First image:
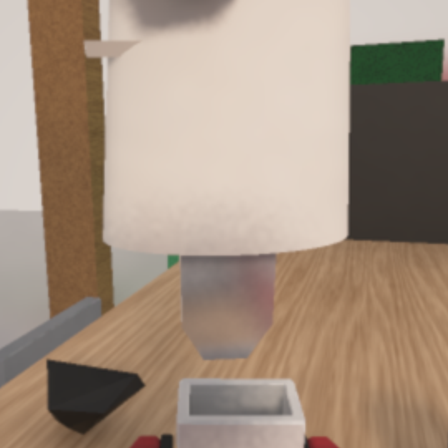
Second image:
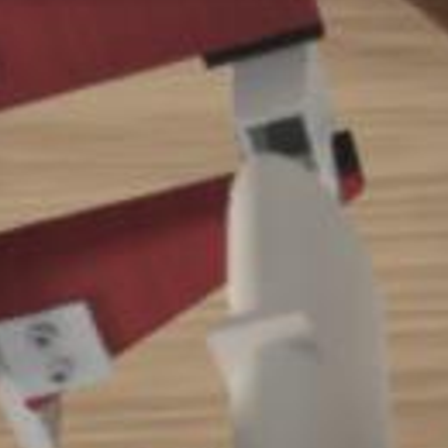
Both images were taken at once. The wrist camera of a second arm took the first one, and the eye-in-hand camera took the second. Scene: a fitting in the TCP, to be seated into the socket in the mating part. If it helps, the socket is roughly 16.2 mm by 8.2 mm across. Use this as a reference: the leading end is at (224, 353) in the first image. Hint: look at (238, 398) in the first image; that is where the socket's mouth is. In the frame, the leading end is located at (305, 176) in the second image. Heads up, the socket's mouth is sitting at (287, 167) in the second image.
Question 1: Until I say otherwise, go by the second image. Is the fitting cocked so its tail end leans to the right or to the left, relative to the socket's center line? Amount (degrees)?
left, 3°
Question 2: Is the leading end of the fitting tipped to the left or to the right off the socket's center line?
right
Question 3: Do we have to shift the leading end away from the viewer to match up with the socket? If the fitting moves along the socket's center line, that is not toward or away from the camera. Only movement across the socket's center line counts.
yes
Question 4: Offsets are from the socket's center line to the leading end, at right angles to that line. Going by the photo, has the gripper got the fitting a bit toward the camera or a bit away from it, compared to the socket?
A bit toward the camera, 2.7 mm.
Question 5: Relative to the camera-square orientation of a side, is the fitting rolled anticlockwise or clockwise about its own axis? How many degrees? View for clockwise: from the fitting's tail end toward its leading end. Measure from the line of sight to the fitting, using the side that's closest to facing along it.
anticlockwise, 16°
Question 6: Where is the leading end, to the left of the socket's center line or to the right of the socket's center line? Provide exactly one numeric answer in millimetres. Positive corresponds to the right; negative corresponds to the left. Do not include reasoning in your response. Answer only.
2.4
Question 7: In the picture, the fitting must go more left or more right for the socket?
More left
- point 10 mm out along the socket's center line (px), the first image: (240, 344)
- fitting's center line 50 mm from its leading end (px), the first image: (230, 30)
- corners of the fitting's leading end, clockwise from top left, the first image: (202, 349), (244, 347), (247, 358), (203, 360)
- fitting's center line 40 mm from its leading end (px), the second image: (313, 395)
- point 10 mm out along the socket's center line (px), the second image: (291, 208)
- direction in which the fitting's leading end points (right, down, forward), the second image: [0.04, -0.45, 0.89]
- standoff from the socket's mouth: 6.6 mm
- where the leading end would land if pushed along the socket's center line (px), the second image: (302, 150)
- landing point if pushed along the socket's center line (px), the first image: (223, 388)
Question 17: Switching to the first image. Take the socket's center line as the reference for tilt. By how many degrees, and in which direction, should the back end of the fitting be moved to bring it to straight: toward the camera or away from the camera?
3°, away from the camera
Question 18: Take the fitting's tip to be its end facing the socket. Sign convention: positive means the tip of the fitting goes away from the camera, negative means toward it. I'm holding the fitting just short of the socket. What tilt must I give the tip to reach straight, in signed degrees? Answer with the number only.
-3
